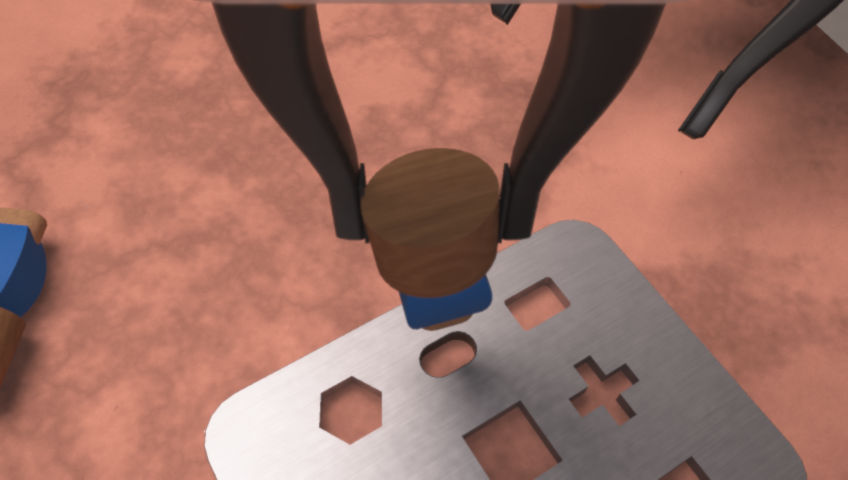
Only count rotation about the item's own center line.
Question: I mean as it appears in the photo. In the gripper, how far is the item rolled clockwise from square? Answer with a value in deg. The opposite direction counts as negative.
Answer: -15
